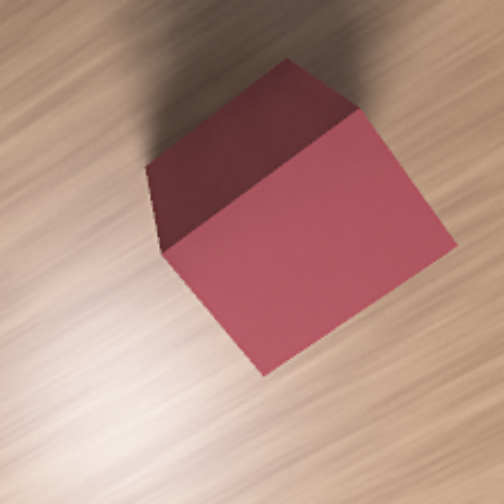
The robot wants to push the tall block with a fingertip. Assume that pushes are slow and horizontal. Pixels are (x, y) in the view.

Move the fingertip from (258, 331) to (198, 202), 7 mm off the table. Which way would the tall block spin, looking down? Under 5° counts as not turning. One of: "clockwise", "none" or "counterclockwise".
clockwise

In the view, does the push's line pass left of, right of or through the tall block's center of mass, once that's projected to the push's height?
Left of it

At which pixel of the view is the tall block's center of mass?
(276, 200)

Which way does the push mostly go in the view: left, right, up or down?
up
